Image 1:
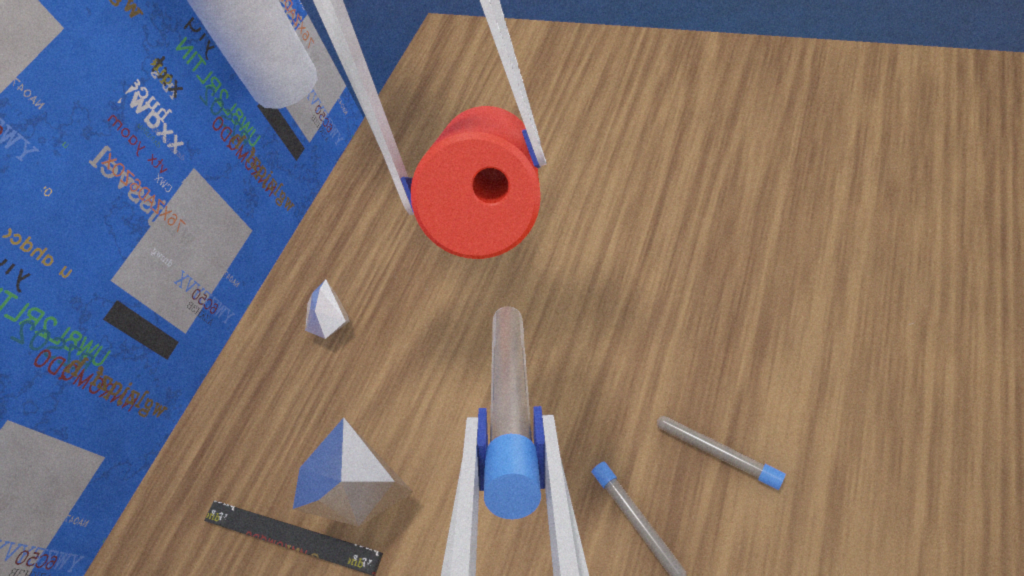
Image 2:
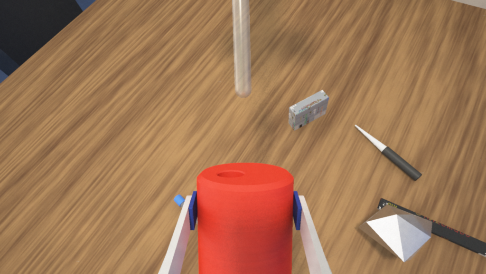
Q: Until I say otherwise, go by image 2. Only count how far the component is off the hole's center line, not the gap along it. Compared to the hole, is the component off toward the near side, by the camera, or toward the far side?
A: Toward the far side, 33.9 mm.
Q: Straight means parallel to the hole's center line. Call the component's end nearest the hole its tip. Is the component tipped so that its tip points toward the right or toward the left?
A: Its tip points toward the right.
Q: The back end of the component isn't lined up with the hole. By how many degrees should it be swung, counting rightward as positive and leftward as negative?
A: +2°
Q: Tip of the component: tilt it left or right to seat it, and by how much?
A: Left by 2°
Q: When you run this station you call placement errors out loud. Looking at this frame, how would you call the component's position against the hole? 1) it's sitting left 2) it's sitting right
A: 2
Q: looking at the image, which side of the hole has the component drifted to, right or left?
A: right
